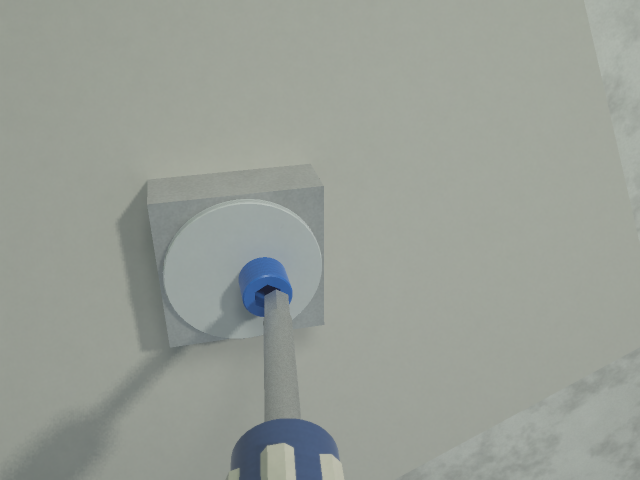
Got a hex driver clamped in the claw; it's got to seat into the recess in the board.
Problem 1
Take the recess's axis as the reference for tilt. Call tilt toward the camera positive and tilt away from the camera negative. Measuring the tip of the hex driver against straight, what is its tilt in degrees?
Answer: -4.8°

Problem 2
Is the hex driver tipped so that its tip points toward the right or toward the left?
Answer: Its tip points toward the right.

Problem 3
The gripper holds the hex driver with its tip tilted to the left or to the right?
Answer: The tip is tilted to the right.

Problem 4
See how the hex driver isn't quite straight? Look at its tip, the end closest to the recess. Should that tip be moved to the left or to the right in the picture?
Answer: Left

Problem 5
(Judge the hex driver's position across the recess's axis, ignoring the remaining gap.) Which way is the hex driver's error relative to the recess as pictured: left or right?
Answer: Right

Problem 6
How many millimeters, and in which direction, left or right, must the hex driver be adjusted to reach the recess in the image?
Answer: 2 mm, left
